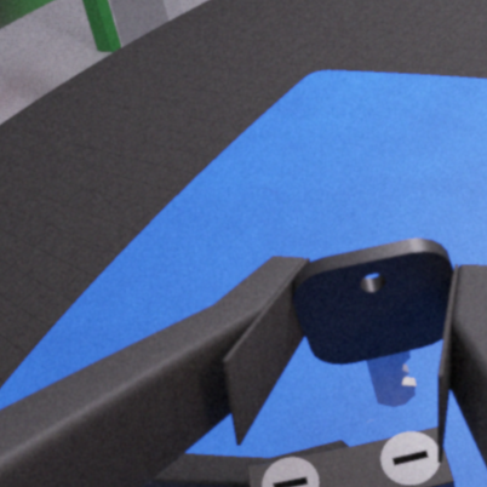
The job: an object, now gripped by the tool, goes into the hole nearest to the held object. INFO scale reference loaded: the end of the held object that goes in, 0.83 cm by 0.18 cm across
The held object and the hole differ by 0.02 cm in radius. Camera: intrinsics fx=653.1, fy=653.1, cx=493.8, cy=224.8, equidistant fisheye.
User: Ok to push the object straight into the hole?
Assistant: Yes. It's lined up and straight, so slide it straight in.
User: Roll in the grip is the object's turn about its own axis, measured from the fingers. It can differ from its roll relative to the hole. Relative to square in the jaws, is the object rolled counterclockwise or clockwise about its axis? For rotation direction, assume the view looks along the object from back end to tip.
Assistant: counterclockwise
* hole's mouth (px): [410, 457]
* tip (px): [398, 402]
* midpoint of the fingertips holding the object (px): [381, 294]
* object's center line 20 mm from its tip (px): [386, 349]
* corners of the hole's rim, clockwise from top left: [391, 458], [426, 449], [429, 457], [393, 466]
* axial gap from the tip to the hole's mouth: 0.0285 m
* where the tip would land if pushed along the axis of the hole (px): [410, 458]
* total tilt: 0 degrees
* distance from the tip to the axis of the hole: 0.0001 m
